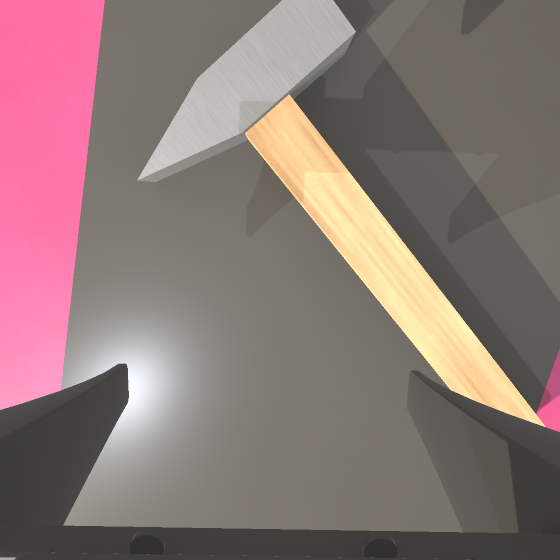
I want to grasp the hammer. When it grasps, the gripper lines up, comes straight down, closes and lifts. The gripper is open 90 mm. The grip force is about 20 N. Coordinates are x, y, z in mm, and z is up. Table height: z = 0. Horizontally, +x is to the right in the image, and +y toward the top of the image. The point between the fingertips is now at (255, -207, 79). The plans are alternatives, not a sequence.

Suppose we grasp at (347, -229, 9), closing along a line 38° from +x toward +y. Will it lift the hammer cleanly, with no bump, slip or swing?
No.

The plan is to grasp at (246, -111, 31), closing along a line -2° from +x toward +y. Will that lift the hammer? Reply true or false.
false

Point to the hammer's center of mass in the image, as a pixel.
(273, 112)

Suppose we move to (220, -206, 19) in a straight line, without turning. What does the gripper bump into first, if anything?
Nothing

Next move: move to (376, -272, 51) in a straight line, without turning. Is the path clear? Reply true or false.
true

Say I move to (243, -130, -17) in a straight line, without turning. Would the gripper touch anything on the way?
Yes.
